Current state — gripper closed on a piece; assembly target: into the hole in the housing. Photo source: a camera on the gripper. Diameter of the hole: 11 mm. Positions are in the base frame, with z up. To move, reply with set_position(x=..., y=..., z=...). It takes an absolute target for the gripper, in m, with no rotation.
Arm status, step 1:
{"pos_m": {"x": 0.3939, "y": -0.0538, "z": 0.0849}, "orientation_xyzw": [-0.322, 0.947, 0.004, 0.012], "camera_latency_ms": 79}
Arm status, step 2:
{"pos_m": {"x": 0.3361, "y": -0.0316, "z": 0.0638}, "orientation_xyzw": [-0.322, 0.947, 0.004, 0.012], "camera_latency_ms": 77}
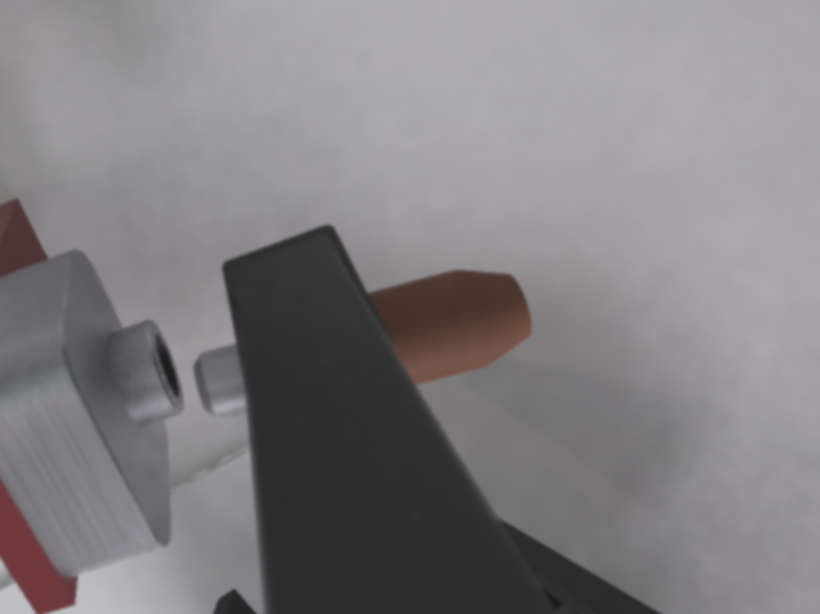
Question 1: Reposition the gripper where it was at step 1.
set_position(x=0.3939, y=-0.0538, z=0.0849)
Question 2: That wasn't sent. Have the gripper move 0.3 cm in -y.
set_position(x=0.3361, y=-0.0346, z=0.0638)
